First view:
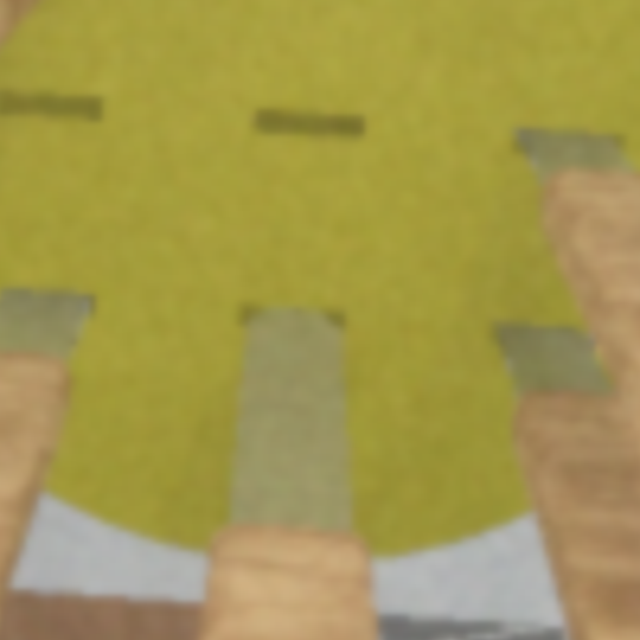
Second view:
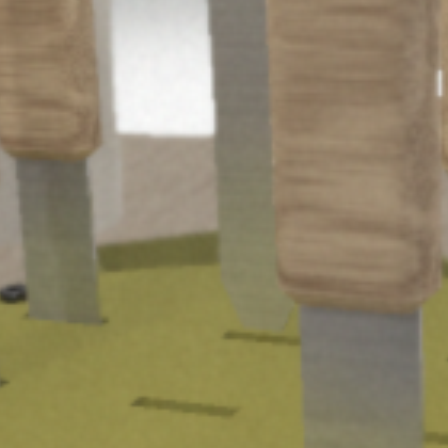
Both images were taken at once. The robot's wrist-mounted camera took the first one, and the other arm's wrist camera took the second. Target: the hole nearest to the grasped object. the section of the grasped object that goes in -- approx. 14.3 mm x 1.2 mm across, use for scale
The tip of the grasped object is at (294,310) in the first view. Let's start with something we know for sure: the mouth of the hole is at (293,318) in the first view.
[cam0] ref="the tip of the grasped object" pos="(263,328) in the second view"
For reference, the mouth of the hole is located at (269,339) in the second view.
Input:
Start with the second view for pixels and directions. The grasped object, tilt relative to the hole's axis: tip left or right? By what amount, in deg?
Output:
Left, 0.1°
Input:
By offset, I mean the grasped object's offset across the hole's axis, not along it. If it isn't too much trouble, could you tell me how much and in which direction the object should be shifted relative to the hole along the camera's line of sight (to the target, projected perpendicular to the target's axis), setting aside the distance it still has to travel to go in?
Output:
2 mm away from the camera
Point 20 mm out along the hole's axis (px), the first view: (292,371)
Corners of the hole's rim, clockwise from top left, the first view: (241,304), (347,311), (345,333), (240,325)
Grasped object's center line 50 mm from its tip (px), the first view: (291,459)
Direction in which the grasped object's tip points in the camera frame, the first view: [0.01, -0.30, 0.95]
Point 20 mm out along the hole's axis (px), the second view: (264,223)
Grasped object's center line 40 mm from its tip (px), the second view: (253,89)
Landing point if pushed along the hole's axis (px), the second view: (264,343)
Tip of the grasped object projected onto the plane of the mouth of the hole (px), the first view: (294,304)
